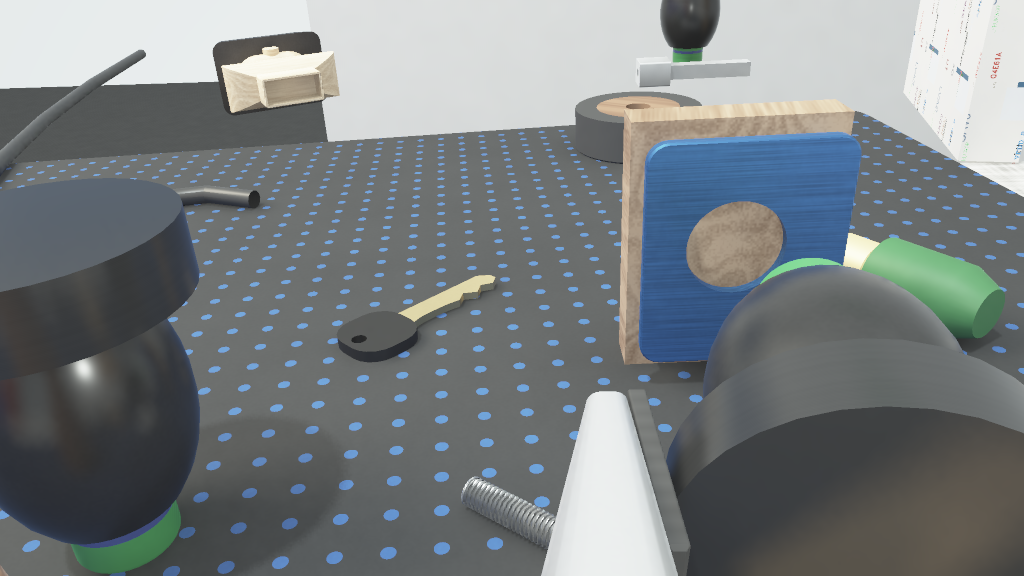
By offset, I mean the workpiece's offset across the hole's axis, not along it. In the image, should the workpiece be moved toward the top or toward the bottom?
Bottom
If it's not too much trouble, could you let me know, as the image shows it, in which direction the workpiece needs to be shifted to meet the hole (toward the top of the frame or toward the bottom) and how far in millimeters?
Toward the bottom of the frame, 2.4 mm
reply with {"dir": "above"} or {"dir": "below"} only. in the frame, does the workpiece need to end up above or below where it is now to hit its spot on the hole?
{"dir": "below"}
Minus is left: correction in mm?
-4.5 mm
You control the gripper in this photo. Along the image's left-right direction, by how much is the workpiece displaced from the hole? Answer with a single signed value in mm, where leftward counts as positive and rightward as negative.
-4.5 mm
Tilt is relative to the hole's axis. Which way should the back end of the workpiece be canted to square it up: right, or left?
It should be canted right.
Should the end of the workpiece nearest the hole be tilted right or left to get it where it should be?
left
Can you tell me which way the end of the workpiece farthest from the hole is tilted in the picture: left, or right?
Left
